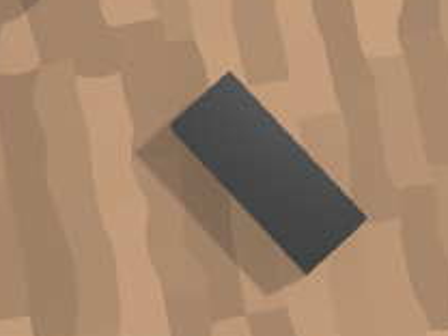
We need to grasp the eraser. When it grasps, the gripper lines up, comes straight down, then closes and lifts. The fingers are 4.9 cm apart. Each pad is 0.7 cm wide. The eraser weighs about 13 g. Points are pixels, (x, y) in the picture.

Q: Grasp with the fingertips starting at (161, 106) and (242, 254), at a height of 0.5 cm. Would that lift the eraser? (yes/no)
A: no
